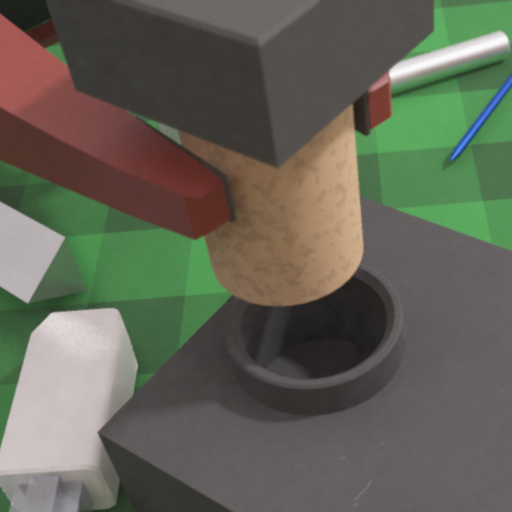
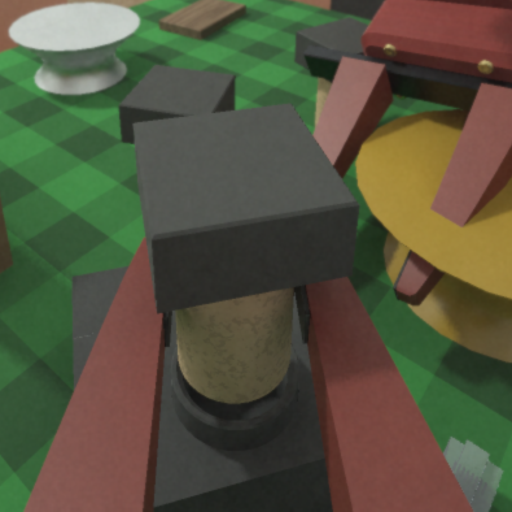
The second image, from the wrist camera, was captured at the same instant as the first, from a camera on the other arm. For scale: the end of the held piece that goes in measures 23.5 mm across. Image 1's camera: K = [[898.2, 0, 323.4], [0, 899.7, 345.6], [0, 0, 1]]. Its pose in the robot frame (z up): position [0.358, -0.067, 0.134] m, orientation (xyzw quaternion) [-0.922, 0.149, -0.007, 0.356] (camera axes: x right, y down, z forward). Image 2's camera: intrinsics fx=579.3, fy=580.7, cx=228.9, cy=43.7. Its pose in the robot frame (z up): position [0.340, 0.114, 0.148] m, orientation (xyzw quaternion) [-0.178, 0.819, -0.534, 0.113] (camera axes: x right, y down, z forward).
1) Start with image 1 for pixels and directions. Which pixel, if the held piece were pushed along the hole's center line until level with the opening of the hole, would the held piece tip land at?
(295, 300)
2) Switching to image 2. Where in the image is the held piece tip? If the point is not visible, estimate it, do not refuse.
(234, 352)
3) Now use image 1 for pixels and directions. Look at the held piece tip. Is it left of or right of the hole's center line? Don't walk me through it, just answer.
left
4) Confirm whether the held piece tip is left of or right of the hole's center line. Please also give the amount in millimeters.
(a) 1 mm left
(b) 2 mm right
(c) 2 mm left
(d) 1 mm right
c
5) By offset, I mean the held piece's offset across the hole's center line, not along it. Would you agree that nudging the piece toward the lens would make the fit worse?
No
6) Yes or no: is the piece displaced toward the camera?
No
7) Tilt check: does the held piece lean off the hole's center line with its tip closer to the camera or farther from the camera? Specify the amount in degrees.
0 deg
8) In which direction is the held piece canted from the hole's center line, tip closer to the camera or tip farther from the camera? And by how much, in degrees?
0 deg
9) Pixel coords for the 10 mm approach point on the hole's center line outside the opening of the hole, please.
(305, 271)
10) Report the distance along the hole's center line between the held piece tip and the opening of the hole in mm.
10 mm
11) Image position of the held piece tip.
(287, 257)
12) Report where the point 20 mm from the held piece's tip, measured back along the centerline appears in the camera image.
(270, 150)
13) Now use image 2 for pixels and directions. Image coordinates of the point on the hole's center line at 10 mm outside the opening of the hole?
(235, 332)
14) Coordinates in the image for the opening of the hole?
(235, 363)
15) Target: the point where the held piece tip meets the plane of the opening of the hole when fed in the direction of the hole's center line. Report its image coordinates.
(233, 384)
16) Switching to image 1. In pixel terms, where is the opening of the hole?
(312, 316)
